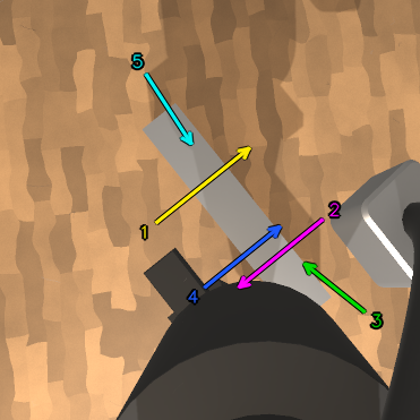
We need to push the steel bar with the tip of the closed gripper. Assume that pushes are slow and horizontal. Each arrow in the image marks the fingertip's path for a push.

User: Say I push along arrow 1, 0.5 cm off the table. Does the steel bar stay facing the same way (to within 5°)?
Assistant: No
